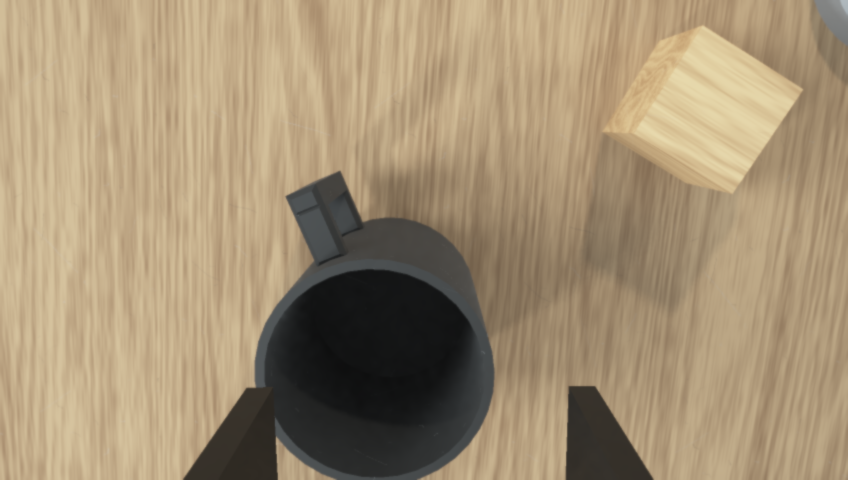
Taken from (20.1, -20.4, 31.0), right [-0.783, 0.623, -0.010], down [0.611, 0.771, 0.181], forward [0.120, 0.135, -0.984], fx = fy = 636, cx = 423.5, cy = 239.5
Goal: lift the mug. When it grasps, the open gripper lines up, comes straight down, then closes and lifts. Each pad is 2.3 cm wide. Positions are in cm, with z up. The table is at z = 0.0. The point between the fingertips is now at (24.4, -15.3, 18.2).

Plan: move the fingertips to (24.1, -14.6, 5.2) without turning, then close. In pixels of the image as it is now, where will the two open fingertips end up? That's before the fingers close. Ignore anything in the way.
(368, 294) and (518, 293)

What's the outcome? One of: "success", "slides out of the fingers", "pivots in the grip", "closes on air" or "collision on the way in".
success

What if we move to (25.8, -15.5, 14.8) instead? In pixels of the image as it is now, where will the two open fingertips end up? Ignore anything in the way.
(263, 398) and (495, 397)
